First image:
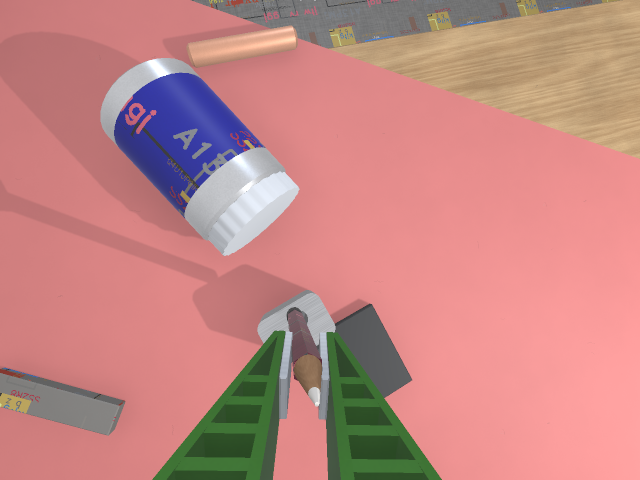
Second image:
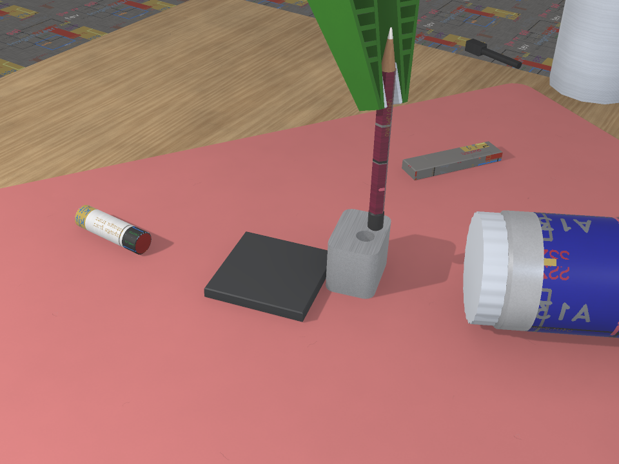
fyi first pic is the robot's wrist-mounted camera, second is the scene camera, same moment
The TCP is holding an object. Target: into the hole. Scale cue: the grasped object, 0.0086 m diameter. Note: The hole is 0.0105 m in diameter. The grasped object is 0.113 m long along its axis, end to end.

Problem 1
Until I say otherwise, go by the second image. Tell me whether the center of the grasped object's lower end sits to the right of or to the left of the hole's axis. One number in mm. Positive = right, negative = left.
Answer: 4.9
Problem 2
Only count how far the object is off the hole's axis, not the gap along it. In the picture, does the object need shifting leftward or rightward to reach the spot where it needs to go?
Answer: It needs shifting leftward.
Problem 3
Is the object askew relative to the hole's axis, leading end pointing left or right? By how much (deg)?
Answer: Right, 1°
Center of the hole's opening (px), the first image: (299, 319)
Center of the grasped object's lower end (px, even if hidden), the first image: (294, 314)
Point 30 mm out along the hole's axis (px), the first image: (302, 329)
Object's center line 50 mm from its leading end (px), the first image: (299, 334)
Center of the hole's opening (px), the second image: (365, 236)
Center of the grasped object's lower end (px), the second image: (375, 227)
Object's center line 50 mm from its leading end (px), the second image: (381, 147)
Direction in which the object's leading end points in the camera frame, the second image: [-0.02, 0.82, 0.57]
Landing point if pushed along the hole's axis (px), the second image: (374, 237)
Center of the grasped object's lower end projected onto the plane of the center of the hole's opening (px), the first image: (293, 313)
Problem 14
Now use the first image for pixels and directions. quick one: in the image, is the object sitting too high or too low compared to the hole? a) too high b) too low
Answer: a
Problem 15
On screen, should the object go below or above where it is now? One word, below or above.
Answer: below
